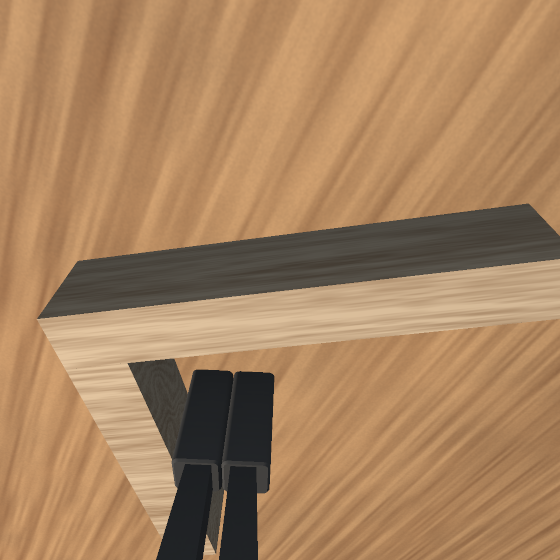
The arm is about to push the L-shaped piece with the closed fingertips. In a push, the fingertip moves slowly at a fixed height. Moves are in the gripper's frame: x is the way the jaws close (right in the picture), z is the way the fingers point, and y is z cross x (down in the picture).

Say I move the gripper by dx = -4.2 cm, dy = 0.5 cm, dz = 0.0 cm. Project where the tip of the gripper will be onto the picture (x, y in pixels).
(75, 389)

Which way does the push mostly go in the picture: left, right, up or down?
left

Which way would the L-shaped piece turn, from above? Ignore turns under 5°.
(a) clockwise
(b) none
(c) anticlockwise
b
